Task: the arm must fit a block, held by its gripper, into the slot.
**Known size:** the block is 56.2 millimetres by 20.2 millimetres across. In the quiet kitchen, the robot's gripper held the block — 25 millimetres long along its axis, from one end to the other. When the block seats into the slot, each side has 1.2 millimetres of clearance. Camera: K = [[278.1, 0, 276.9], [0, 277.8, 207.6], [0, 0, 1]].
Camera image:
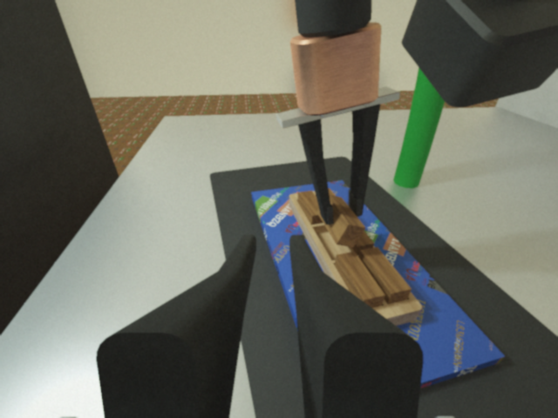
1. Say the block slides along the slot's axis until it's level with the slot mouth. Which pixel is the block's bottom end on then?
(331, 246)
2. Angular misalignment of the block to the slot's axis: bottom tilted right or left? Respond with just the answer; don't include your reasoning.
left
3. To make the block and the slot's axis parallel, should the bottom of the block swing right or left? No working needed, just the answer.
right
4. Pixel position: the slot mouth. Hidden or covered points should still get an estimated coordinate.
(330, 240)
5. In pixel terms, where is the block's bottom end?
(333, 228)
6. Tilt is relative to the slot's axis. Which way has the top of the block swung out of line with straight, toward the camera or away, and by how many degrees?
Away from the camera, 11°
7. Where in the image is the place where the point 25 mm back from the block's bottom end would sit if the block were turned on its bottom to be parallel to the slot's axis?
(336, 209)
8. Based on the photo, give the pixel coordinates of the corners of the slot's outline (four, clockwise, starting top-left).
(312, 226), (329, 224), (351, 256), (331, 260)
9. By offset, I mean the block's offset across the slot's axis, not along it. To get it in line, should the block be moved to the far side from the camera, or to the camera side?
To the far side from the camera, 9.9 mm.
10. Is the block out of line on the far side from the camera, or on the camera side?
On the camera side, 9.9 mm.
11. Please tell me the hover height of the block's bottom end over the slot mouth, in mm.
25.8 mm
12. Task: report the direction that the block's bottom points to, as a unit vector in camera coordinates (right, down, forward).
[-0.36, 0.81, 0.45]
